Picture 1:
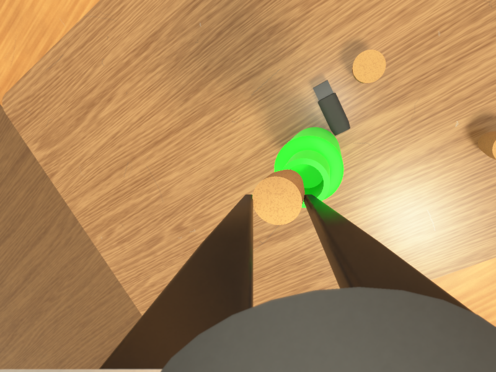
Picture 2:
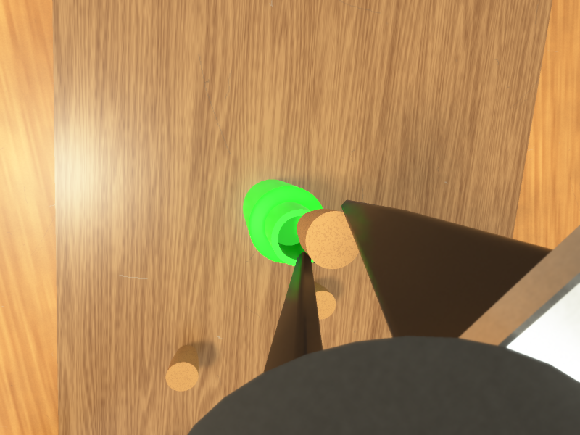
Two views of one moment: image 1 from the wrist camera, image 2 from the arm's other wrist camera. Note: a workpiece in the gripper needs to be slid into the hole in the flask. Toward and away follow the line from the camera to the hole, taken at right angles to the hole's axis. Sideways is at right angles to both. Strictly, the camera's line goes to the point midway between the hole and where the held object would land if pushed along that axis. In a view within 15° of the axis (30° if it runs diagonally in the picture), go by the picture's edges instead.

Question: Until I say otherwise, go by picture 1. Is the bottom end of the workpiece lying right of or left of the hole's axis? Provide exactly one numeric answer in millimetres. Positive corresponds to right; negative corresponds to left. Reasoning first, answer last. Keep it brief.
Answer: Leading end at [288, 184], hole at [303, 183]
Gap along the axis ≈ 6.7 mm
Pushed straight in, it lands at [289, 181]
Its miss has a component of 13.7 px left
Scale that way ≈ 1.74 px/mm
Offset = 13.7 / 1.74 = 7.9 mm
=> -7.9
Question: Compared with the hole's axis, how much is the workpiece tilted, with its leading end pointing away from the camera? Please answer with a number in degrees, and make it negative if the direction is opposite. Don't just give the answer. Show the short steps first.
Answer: Leading end at [288, 184]
30 mm back along its center line: [277, 199]
If it were straight, that would be at [279, 199]
The difference has a component of 0.8 px away from the camera
At about 2.0 px/mm, that's 0.8 / 2.0 = 0.4 mm
Its rear end leans asin(0.4 / 30) = 1° that way, so its leading end points toward the camera
=> -1
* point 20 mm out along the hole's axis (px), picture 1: [300, 192]
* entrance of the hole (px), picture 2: [300, 238]
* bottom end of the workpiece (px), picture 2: [313, 228]
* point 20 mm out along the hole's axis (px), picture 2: [308, 247]
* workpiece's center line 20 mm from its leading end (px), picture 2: [325, 235]
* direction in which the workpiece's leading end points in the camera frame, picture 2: [-0.20, -0.12, 0.97]
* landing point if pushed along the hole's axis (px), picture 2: [310, 225]
